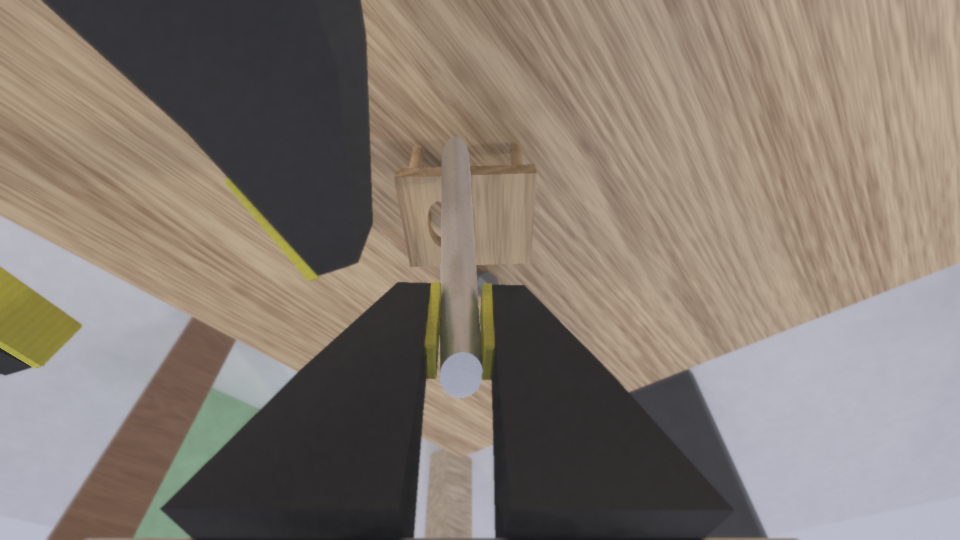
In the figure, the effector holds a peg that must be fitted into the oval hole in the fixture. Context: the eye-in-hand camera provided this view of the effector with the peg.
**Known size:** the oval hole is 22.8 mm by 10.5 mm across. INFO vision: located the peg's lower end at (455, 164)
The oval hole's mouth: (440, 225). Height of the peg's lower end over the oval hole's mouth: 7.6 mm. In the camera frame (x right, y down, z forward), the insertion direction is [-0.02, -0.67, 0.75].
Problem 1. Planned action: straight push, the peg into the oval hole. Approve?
Not yet. Swing the peg's tail end 3.0 degrees to the left and 7.3 degrees nearer to the camera, pivoting on its tip. Turn it 4.3 degrees anticlockwise, as seen from its tail end. Shift the peg 4 mm to the left and 31 mm further from the camera. Then guide it straight in.

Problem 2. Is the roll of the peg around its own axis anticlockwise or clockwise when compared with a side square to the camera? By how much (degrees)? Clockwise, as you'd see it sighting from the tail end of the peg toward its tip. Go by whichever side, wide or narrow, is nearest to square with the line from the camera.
clockwise, 1.8 degrees

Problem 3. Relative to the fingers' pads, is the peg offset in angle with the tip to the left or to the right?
left

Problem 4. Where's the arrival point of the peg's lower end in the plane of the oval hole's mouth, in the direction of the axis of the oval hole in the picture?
(456, 154)
